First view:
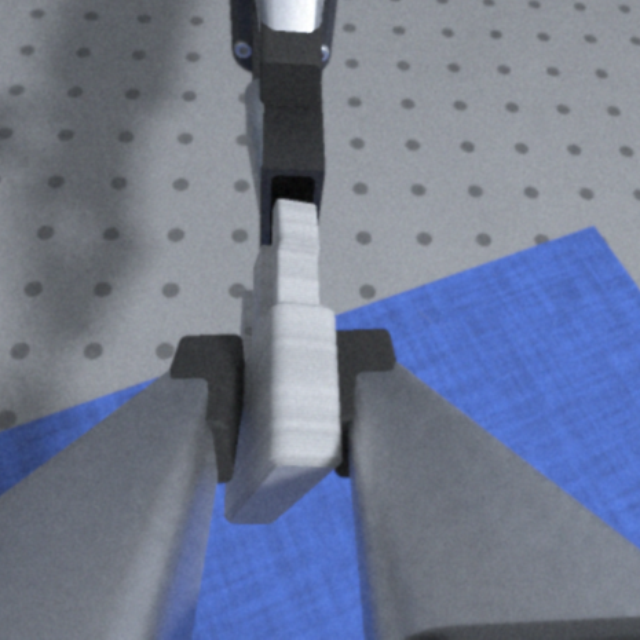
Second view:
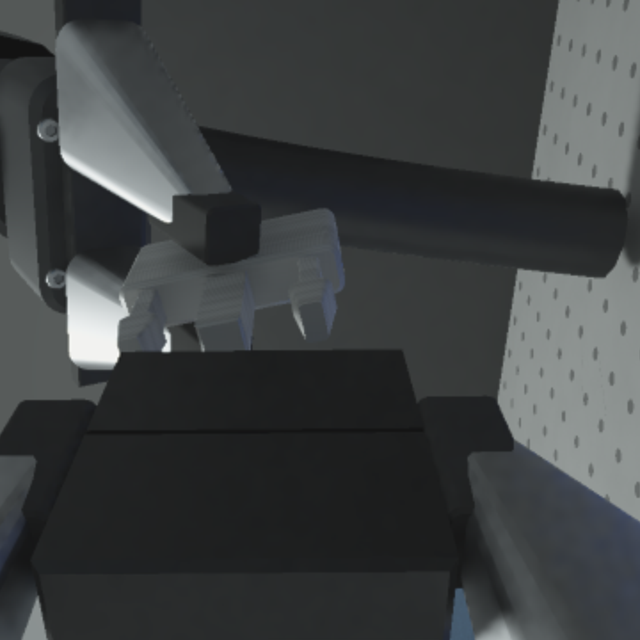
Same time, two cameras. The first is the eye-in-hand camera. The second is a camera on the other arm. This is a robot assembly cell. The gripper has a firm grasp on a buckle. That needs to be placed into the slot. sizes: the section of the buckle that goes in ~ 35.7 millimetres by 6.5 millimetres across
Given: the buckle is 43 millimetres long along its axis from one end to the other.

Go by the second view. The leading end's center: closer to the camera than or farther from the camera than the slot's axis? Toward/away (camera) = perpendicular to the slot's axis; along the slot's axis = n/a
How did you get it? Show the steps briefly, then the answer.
The second view: leading end at (222, 340), slot at (262, 383)
The first view: leading end at (275, 256), slot at (289, 238)
Let g be the gap along the axis, d the offset away from the second view's camera, and s the offset to the right in the second view
s ≈ -6.7 mm
In the second view it looks 6.2 mm out along the axis: 0.48 g - 0.88 d - 0.05 s = 6.2
In the first view it looks 3.2 mm out along the axis: 0.81 g - 0.06 d + 0.58 s = 3.2
Solving: g = 8.6 mm, d = -2.0 mm
Final answer: Closer

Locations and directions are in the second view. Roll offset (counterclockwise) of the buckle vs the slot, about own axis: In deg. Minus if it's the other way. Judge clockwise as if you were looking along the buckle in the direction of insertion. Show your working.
Across its leading end, its midline runs from (121, 360) to (325, 320)
Matched to the slot, that would run from (117, 341) to (327, 339)
So it's rolled about 12° clockwise
Final answer: -12

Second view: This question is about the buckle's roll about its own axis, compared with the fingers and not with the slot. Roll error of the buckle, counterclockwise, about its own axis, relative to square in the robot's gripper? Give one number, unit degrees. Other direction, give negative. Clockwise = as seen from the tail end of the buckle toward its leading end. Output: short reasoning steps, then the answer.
Across its leading end, its midline runs from (121, 360) to (325, 320)
Square in the fingers, that would run from (116, 332) to (326, 348)
So it's rolled about 17° clockwise
Final answer: -17

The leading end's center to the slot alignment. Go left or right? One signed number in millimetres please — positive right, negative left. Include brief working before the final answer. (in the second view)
Leading end at (222, 340), slot at (262, 383)
Gap along the axis ≈ 8.6 mm
Pushed straight in, it lands at (217, 366)
Its miss has a component of 46.5 px left
Scale that way ≈ 6.96 px/mm
Offset = 46.5 / 6.96 = 6.7 mm
Final answer: 6.7
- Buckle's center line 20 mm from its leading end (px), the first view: (274, 357)
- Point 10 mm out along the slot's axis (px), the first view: (289, 281)
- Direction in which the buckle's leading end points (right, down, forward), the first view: [-0.04, -0.87, 0.49]
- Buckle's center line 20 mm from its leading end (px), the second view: (231, 291)
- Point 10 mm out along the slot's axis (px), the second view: (264, 353)
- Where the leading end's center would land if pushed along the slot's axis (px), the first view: (275, 218)

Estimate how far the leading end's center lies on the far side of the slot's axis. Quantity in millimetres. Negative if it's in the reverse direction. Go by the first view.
-6.4
